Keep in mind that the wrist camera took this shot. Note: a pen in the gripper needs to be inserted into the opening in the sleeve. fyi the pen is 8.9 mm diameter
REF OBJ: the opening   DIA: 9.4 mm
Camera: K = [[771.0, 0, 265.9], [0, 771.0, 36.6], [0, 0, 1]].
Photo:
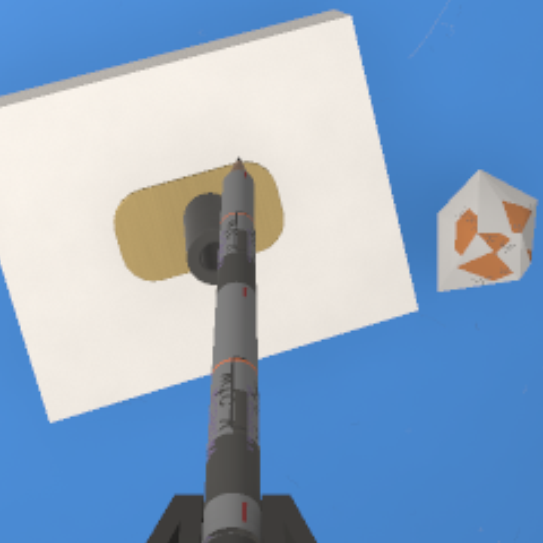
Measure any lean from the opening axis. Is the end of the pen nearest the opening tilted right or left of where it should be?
right

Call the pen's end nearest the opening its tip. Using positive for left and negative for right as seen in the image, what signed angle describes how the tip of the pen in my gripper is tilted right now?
-9°

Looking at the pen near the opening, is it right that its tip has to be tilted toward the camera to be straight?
No

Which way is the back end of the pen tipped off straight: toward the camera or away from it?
The back end is tipped away from the camera.

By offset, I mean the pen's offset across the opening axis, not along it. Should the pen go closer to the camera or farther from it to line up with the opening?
Farther

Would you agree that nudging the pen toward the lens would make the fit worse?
Yes

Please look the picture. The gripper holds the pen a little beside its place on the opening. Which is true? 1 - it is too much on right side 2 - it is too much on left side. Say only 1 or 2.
1

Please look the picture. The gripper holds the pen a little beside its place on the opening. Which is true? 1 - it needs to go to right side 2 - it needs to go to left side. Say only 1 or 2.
2

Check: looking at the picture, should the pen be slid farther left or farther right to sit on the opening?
Farther left
